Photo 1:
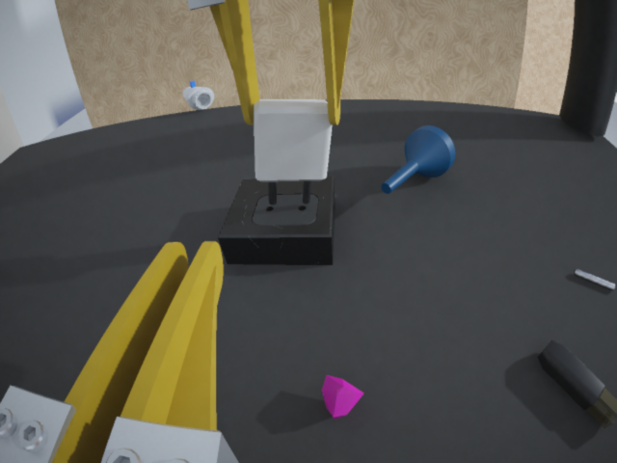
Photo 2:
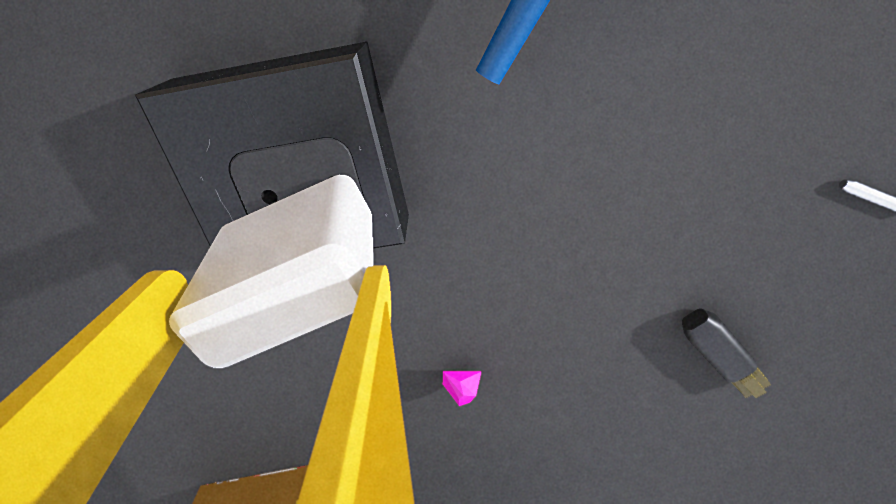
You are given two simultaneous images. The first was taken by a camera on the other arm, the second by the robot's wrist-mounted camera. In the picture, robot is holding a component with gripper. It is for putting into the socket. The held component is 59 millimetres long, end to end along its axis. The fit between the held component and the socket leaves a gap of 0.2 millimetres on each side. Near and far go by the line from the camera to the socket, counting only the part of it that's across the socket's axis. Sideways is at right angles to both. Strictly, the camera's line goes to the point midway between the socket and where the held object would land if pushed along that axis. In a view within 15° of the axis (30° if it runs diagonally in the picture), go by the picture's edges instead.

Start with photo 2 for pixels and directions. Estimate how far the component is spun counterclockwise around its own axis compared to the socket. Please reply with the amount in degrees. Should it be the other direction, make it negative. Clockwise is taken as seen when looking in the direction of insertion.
12
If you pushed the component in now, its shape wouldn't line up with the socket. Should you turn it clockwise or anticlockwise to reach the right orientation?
Turn it clockwise.
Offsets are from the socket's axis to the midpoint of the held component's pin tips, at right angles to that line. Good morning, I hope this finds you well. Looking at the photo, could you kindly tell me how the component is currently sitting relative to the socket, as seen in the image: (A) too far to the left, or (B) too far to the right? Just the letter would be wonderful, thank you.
B
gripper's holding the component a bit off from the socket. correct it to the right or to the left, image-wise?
to the left
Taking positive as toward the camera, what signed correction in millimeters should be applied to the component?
-2.0 mm
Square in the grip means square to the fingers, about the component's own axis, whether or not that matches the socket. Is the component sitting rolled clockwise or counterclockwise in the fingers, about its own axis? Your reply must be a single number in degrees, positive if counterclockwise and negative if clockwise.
21
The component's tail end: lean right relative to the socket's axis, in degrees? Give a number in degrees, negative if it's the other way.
6
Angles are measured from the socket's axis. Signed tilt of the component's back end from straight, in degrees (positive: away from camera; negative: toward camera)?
-6°
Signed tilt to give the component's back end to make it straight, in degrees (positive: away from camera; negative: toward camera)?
+6°
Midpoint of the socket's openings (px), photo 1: x=285, y=208
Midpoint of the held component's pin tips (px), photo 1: x=289, y=202
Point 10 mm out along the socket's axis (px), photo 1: x=283, y=194
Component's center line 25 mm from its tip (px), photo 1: x=290, y=164
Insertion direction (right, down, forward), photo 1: [0.08, 0.75, 0.65]
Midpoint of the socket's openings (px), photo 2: x=299, y=192
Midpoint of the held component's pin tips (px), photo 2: x=305, y=195
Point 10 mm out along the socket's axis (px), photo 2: x=290, y=206
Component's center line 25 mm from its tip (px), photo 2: x=294, y=234
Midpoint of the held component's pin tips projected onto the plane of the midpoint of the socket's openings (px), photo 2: x=308, y=190
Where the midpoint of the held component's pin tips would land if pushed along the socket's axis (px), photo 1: x=290, y=208
